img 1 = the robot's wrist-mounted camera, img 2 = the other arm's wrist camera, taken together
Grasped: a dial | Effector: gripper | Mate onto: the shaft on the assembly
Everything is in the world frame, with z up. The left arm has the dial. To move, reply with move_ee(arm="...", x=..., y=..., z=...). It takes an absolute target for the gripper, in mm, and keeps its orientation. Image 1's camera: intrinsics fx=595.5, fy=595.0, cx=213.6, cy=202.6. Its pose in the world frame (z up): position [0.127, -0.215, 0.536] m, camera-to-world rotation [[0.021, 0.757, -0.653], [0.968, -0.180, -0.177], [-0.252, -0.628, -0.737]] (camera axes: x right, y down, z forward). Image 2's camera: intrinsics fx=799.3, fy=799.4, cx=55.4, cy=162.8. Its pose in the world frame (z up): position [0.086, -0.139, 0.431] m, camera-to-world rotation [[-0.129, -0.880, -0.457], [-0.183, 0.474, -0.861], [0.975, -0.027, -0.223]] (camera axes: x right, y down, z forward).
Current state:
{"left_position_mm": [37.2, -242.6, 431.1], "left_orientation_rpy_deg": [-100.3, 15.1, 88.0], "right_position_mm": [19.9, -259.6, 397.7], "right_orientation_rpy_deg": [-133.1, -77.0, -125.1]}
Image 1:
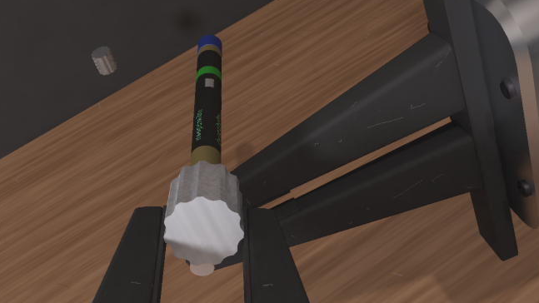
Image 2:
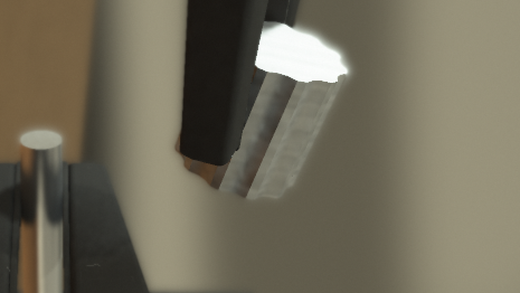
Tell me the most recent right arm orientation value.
[-133.1, -77.0, -125.1]
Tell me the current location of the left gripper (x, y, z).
[37.2, -242.6, 431.1]
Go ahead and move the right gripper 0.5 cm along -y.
move_ee(arm="right", x=19.9, y=-264.6, z=397.7)
